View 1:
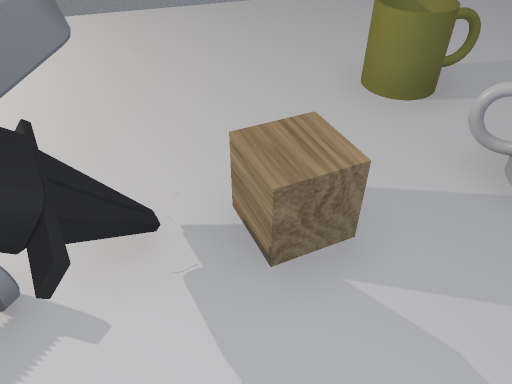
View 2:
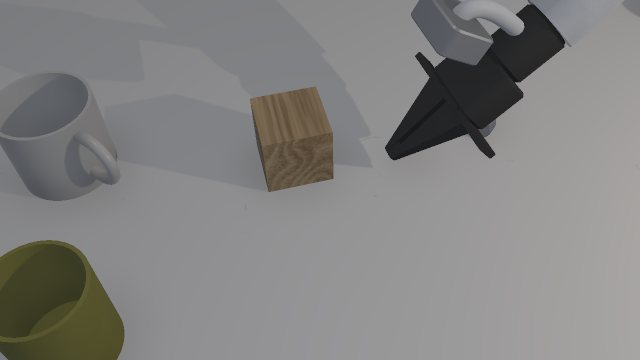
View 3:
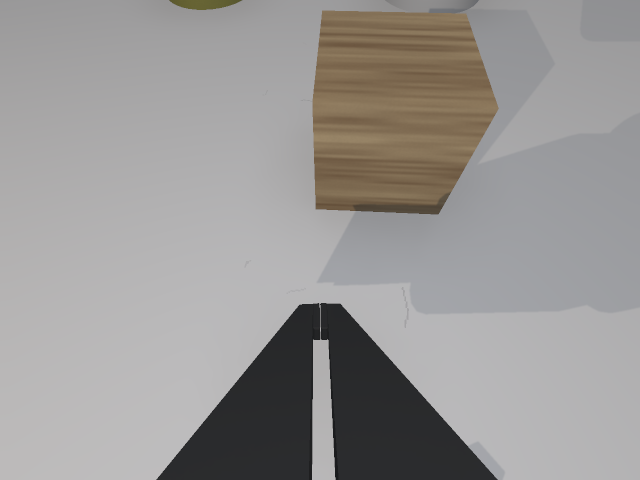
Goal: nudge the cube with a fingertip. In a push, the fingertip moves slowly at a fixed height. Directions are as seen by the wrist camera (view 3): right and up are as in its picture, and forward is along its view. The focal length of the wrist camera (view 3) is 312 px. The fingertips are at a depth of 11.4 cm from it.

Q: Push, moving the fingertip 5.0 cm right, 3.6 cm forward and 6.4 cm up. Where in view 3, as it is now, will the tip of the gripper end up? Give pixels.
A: (424, 157)

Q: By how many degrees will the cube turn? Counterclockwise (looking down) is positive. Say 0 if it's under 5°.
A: 32
